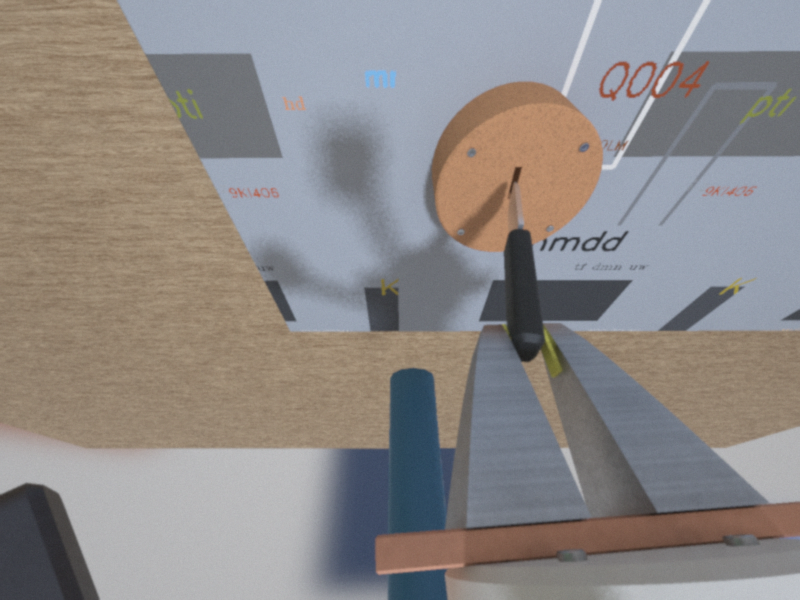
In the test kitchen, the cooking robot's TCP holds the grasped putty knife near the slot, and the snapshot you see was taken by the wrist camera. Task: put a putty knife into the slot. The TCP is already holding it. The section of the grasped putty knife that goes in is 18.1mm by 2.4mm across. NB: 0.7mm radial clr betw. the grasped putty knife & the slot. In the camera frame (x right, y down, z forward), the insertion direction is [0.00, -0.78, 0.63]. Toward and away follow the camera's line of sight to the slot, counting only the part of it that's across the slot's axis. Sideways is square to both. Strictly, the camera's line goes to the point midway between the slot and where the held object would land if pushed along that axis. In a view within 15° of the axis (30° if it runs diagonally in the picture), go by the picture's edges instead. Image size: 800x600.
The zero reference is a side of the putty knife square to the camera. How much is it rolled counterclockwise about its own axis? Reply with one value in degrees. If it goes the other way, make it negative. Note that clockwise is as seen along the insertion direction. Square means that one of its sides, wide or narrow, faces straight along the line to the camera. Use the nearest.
-16
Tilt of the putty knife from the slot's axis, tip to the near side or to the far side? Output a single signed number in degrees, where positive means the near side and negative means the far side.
-8
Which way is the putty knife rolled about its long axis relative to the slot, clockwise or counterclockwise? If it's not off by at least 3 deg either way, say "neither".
neither
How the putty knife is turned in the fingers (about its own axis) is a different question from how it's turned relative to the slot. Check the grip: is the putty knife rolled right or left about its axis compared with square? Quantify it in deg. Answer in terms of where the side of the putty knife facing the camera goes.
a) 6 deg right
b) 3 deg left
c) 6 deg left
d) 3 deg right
c
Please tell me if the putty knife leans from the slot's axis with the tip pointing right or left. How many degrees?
Right, 8 deg
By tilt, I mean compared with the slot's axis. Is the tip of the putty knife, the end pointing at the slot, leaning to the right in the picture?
Yes
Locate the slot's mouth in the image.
(514, 183)
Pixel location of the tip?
(512, 193)
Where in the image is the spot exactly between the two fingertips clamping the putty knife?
(519, 326)
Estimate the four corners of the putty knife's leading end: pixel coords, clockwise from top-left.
(514, 182), (516, 182), (511, 204), (508, 203)
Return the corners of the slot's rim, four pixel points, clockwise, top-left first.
(515, 167), (522, 167), (513, 199), (507, 199)
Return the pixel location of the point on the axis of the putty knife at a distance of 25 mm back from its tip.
(514, 219)
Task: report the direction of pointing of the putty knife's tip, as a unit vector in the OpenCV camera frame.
[0.19, -0.75, 0.64]
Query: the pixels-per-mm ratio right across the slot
2.0
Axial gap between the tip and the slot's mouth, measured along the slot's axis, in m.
0.0093 m
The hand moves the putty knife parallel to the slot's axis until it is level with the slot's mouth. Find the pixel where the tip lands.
(508, 184)
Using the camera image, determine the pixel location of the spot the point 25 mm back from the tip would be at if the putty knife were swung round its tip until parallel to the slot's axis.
(524, 221)
